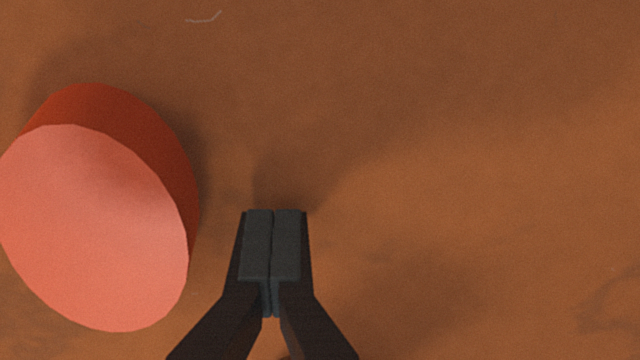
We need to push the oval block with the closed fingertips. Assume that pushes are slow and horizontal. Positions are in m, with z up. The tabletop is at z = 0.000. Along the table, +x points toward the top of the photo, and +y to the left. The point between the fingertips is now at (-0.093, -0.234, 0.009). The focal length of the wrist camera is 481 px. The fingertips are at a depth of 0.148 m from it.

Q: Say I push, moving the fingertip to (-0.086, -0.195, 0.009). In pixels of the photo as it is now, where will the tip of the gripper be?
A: (141, 215)

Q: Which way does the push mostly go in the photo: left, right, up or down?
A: left

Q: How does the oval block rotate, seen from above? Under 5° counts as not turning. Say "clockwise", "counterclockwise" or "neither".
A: counterclockwise

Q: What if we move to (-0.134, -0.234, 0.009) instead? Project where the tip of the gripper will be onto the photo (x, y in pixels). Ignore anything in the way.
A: (282, 307)

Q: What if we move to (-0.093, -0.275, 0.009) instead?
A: (408, 227)

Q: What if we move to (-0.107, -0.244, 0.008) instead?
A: (308, 256)

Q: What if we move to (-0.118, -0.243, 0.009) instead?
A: (306, 280)
